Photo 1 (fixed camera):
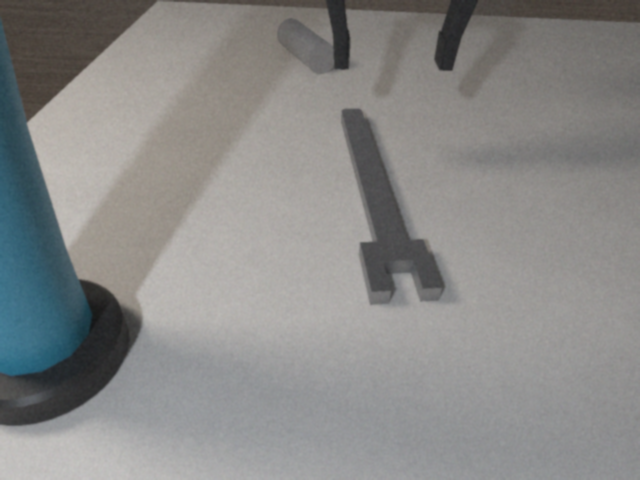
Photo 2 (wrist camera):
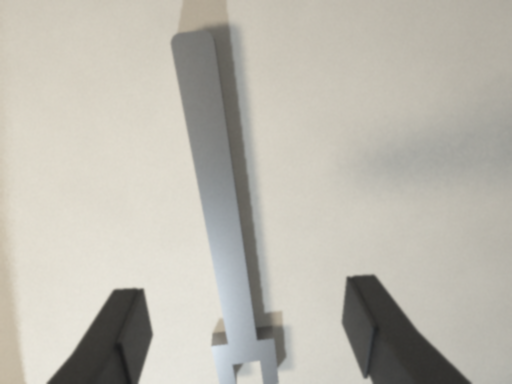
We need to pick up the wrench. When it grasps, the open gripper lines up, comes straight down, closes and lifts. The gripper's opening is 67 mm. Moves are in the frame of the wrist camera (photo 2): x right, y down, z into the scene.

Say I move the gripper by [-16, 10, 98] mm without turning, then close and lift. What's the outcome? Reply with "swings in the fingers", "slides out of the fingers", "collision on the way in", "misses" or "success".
success

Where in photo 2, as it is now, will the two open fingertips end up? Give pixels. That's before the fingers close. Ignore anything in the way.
[176, 270] and [278, 265]

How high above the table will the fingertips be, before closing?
7 mm

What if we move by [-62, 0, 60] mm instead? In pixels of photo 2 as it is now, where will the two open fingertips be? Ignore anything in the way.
[70, 268] and [197, 261]

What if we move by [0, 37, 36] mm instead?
[175, 363] and [321, 353]

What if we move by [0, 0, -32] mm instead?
[104, 361] and [378, 343]

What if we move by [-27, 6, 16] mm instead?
[94, 310] and [264, 300]
